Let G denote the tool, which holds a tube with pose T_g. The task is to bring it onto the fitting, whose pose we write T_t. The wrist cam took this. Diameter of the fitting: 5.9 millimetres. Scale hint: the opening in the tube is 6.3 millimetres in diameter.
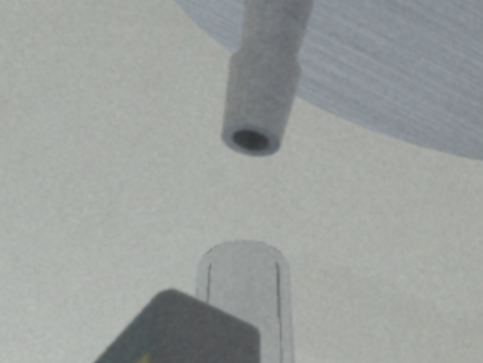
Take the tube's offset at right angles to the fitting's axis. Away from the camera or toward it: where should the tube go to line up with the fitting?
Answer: Toward it

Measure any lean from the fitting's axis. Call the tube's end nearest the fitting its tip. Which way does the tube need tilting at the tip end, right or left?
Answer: Right

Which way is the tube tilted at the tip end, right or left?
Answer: Left

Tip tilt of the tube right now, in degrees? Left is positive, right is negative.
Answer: +7°

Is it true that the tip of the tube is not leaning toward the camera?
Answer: Yes
